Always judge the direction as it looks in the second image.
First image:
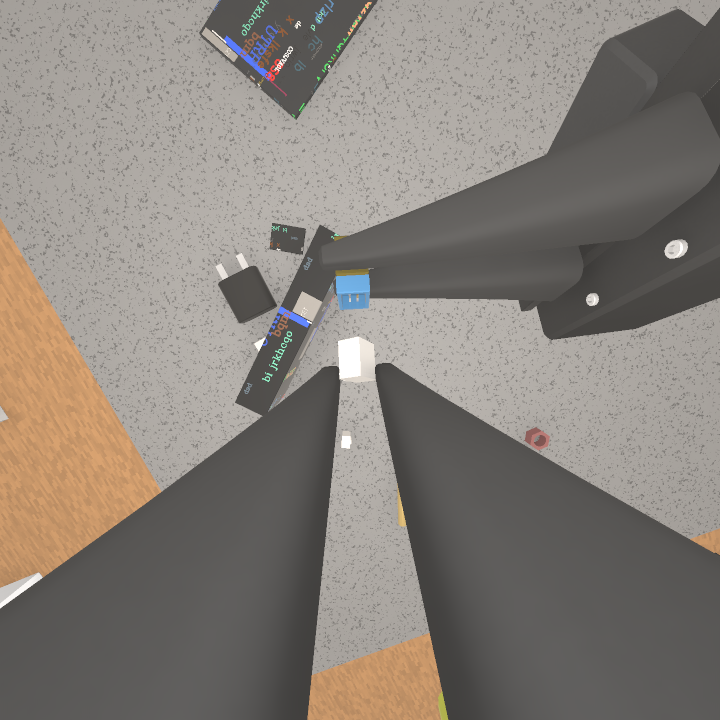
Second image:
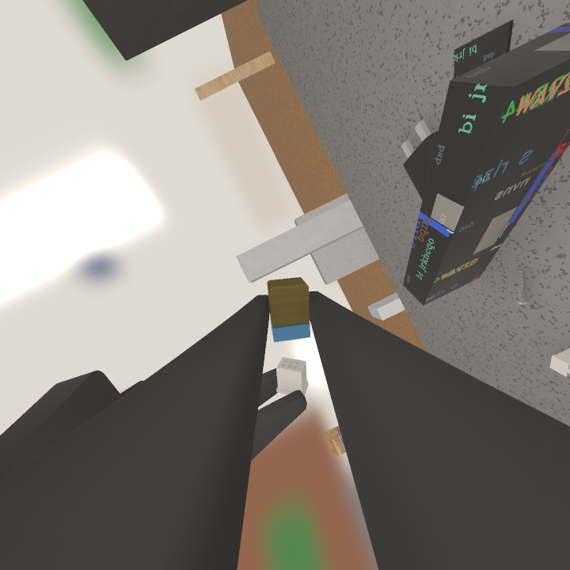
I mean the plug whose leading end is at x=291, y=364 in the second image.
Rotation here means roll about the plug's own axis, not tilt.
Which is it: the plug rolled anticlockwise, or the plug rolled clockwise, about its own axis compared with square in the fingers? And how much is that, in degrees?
clockwise, 28 deg
